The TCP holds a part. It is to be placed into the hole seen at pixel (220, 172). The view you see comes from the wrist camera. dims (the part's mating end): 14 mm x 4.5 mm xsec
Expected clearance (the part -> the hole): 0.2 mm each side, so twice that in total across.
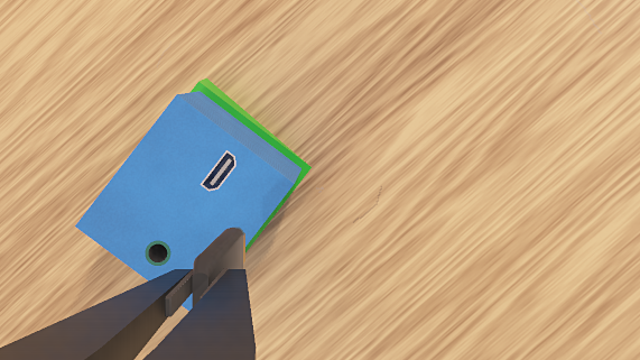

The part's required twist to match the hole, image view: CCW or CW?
CW

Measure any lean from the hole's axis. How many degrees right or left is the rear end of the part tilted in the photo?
1.9° left.

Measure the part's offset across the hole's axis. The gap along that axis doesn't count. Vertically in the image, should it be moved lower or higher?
Higher

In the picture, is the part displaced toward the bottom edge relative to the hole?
Yes

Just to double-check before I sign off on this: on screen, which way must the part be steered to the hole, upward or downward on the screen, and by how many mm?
Upward, 25.2 mm

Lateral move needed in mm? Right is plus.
-7.6 mm

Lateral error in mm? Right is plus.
7.6 mm
